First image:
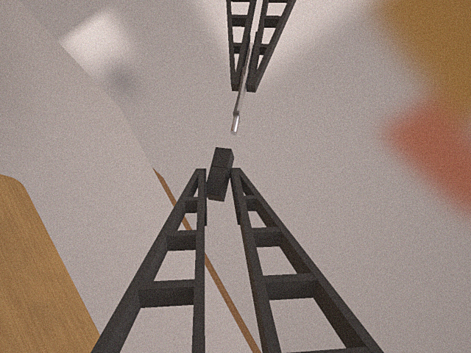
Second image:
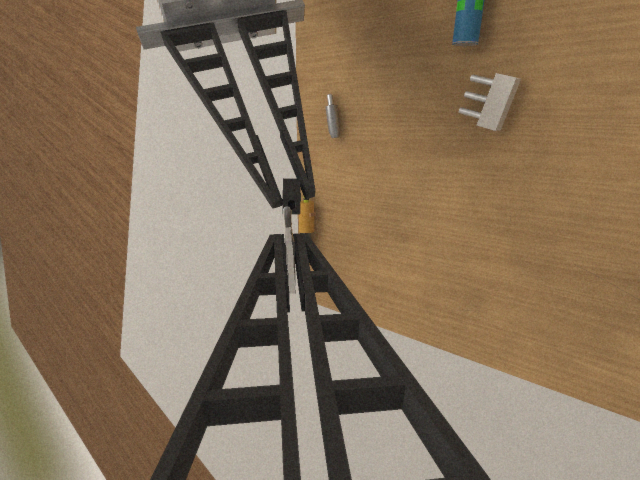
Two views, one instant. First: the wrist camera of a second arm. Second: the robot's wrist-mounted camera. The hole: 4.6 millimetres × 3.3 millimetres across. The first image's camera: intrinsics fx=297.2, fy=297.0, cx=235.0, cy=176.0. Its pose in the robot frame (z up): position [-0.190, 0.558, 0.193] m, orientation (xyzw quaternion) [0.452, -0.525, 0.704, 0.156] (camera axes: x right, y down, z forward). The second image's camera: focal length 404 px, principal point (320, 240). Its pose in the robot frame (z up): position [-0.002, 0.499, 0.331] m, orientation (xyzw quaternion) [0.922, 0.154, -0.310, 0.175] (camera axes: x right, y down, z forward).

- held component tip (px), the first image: (233, 133)
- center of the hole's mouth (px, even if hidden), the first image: (225, 152)
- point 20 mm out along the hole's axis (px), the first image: (233, 118)
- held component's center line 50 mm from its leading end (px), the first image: (249, 56)
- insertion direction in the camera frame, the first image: [-0.20, 0.91, -0.36]
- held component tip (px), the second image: (286, 211)
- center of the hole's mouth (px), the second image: (291, 204)
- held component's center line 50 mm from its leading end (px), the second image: (291, 271)
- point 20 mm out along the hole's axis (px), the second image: (292, 223)
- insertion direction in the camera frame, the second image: [-0.08, -0.44, 0.89]
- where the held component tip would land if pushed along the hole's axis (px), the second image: (286, 202)
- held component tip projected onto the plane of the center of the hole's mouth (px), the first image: (229, 151)
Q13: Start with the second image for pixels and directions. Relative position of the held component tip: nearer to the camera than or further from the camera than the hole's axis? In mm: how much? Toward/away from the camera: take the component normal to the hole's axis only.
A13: nearer, 1.4 mm
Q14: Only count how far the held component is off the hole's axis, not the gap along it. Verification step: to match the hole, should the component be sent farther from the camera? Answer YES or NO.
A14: YES
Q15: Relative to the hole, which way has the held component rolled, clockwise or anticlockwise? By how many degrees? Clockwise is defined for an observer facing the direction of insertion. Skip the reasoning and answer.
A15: anticlockwise, 2 degrees
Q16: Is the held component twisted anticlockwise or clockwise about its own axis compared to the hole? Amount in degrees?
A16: anticlockwise, 2 degrees
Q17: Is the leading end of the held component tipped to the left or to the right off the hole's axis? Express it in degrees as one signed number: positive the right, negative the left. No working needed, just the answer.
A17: -1
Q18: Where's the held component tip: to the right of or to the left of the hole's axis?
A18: left
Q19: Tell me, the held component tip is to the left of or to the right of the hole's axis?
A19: left
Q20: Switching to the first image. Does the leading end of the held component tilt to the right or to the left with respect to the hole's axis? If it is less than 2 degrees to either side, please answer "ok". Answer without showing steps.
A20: ok
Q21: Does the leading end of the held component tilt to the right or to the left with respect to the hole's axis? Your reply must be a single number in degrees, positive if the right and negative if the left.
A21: 1
